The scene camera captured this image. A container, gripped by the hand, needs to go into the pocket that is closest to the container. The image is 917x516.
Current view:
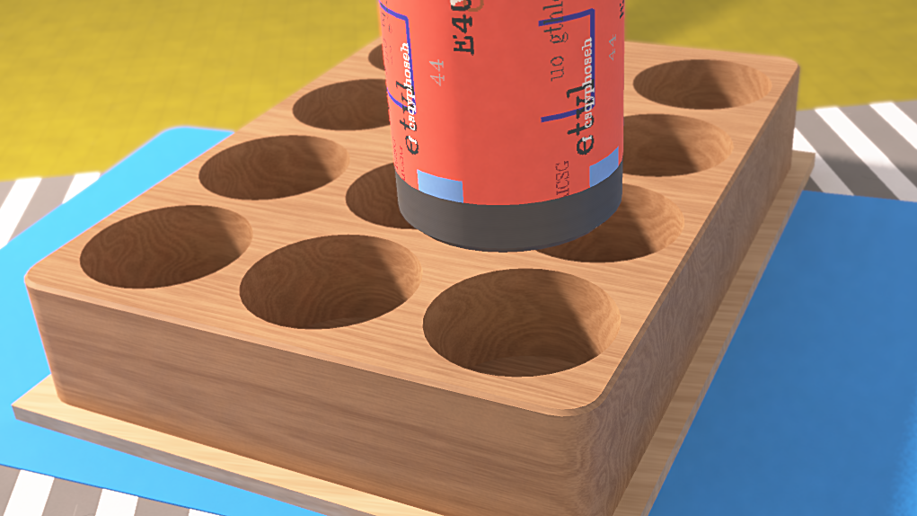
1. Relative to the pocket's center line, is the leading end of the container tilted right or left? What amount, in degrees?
0.1° right

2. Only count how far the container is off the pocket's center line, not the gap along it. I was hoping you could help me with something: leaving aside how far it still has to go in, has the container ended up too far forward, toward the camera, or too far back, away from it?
forward

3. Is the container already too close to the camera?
Yes
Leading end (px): (510, 202)
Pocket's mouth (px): (521, 318)
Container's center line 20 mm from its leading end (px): (506, 112)
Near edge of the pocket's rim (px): (523, 376)
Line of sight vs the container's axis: 63.1°
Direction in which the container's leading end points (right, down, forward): [0.06, 0.87, 0.49]
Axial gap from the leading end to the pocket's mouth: 40.3 mm
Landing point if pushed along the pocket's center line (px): (516, 362)
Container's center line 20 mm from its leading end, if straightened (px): (506, 112)
